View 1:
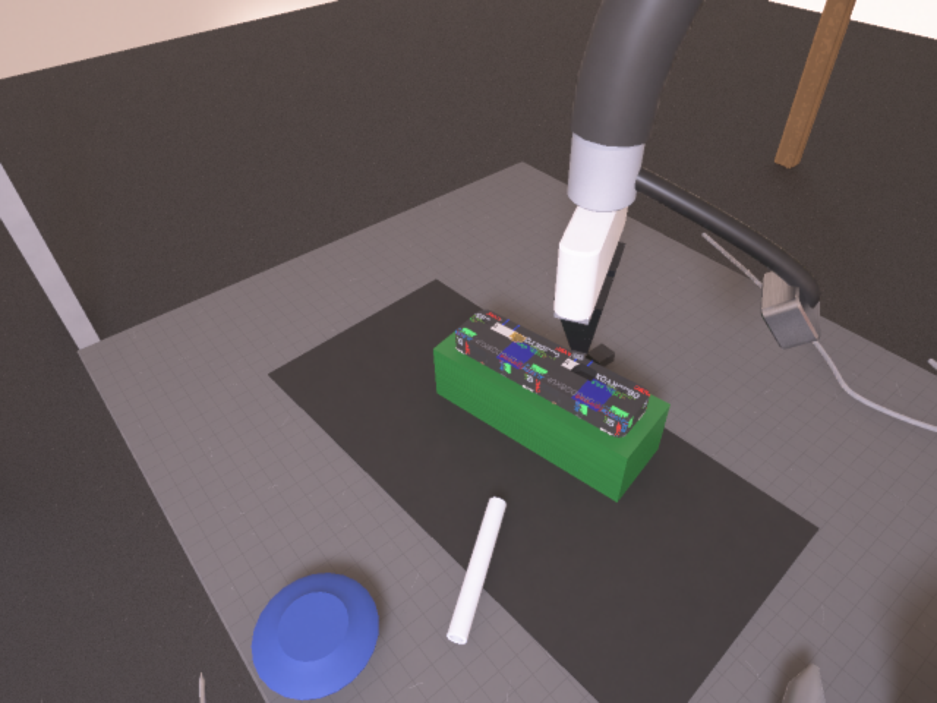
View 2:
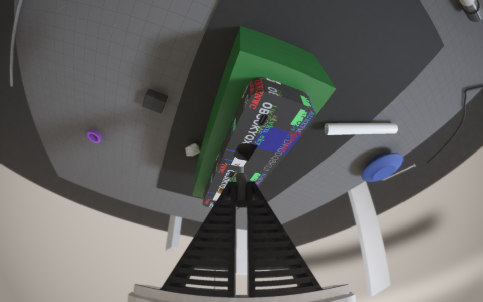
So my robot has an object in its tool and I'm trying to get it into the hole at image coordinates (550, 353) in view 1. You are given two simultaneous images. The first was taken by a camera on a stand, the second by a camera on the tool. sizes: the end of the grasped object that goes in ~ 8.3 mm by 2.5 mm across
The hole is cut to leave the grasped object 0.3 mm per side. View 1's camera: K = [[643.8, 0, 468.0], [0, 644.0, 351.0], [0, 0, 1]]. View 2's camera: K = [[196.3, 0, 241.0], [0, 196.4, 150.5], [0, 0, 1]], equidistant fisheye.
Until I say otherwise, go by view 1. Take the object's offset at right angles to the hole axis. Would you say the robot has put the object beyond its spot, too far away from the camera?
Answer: No

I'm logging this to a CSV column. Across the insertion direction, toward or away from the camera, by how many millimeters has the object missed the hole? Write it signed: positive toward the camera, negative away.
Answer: 13

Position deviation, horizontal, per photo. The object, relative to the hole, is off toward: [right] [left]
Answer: Right

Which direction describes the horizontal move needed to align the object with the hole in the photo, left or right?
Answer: Left

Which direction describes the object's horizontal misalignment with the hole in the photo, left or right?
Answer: Right
